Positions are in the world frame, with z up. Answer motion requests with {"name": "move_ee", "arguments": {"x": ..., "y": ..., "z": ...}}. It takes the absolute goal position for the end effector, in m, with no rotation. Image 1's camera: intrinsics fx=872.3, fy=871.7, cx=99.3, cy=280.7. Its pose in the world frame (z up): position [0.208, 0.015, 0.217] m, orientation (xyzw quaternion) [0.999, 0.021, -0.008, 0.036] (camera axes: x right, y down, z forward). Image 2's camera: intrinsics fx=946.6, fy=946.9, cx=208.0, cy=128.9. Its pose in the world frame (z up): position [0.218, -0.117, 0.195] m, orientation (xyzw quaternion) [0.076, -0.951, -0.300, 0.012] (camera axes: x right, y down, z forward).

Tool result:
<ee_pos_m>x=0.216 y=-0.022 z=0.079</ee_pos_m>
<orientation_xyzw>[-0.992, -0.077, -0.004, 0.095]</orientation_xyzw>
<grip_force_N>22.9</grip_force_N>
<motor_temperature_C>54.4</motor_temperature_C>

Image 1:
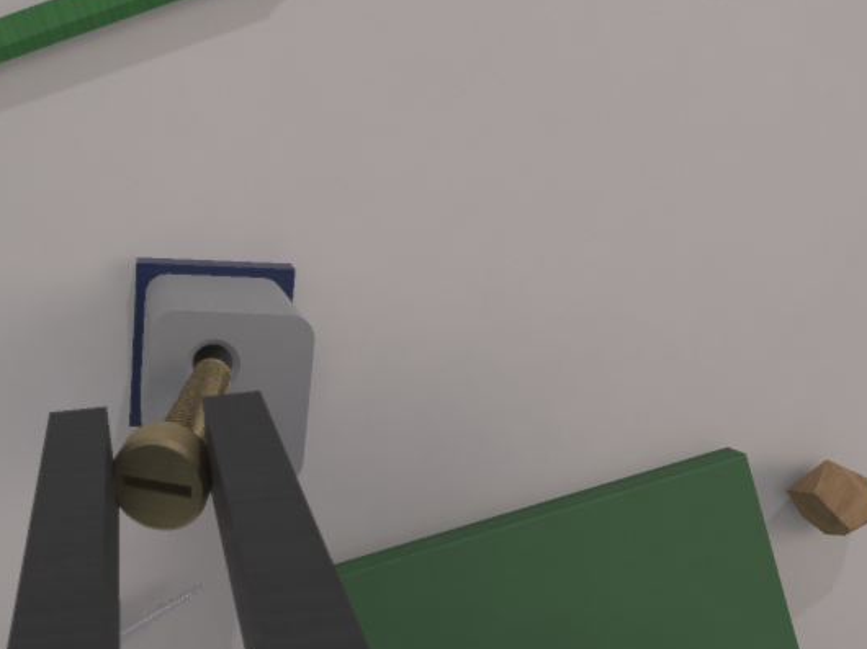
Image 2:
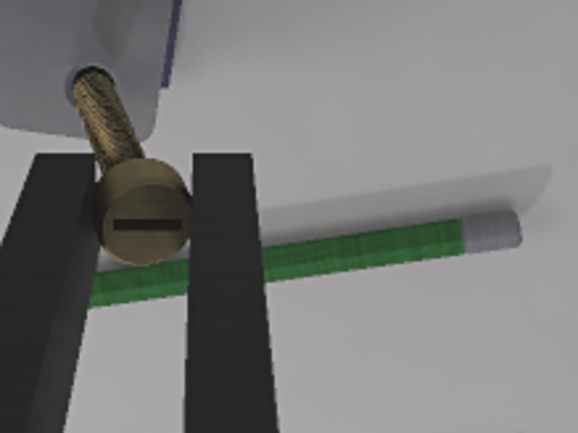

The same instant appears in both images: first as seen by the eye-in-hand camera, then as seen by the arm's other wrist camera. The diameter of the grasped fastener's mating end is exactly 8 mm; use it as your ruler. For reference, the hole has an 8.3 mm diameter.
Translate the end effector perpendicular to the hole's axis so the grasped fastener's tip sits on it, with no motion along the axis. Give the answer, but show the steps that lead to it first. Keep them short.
Now at x=0.216 y=-0.022 z=0.079
Move by x=0.000 y=0.001 z=0.000
x: 0.216 + 0.000 = 0.216
y: -0.022 + 0.001 = -0.021
z: 0.079 + 0.000 = 0.079
=> {"name": "move_ee", "arguments": {"x": 0.216, "y": -0.021, "z": 0.079}}
